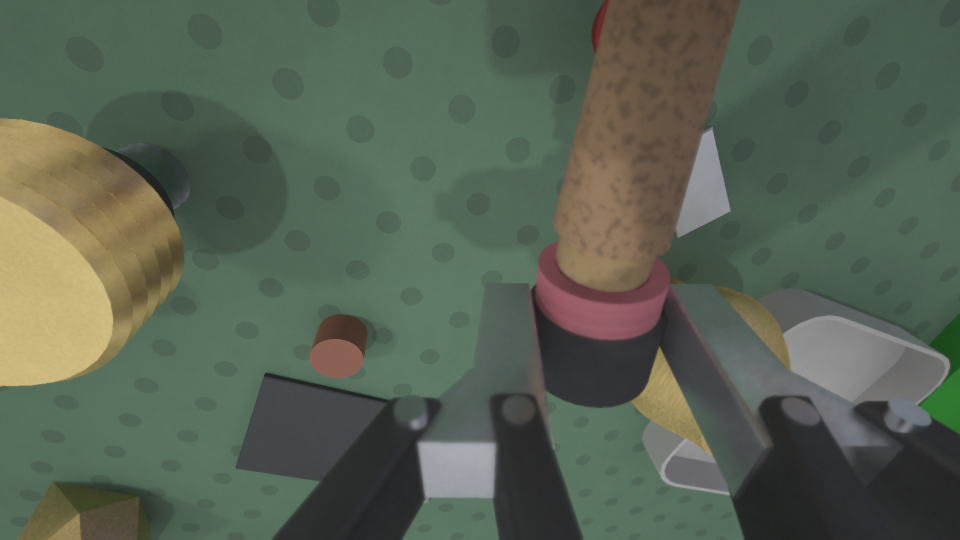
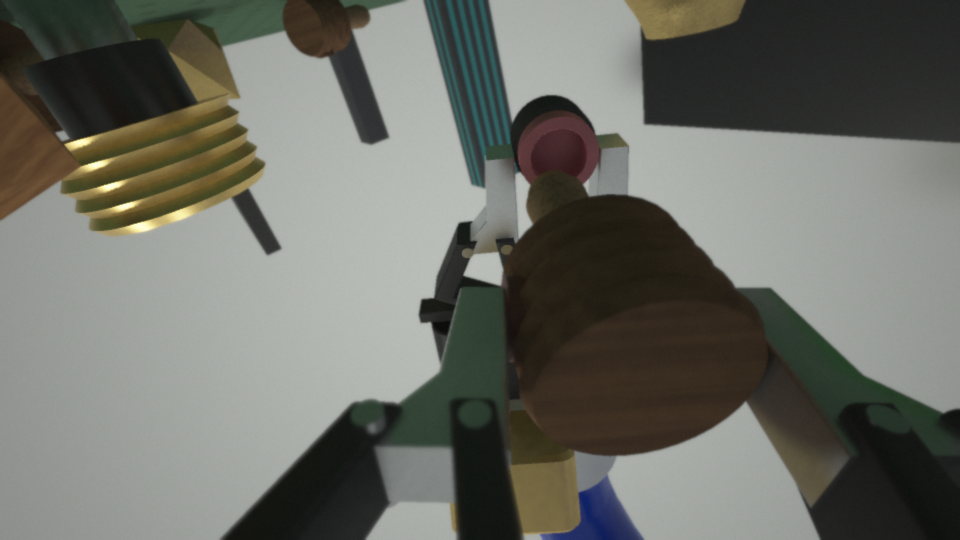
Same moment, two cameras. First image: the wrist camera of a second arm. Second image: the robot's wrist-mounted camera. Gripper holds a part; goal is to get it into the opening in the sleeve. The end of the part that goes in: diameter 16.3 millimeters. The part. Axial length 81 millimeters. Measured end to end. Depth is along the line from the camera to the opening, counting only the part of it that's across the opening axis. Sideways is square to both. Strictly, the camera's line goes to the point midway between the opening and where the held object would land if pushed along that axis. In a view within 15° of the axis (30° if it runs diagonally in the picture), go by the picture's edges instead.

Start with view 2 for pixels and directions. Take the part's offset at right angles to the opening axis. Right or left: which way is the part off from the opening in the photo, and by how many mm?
Left, 7 mm
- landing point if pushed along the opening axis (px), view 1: (595, 292)
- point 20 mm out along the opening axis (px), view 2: (570, 180)
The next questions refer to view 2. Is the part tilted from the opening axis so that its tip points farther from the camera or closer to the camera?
closer
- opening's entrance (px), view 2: (559, 157)
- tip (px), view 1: (600, 265)
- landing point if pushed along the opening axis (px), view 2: (549, 185)
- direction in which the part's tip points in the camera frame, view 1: [-0.06, 0.82, 0.57]
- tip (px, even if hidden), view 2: (551, 192)
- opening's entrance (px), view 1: (602, 265)
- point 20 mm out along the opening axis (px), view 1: (619, 171)
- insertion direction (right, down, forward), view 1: [0.00, 0.84, 0.54]
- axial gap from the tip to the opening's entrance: 6 mm
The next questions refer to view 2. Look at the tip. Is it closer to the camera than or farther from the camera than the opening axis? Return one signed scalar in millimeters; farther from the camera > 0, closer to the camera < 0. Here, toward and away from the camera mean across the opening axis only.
8
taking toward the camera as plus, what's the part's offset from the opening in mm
-8 mm
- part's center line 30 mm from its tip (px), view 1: (649, 86)
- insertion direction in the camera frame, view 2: [-0.01, -0.55, 0.84]
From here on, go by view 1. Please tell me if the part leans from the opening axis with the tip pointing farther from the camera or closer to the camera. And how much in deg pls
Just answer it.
farther, 1°
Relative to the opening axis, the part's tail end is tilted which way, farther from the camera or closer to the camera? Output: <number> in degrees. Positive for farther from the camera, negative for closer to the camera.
-1
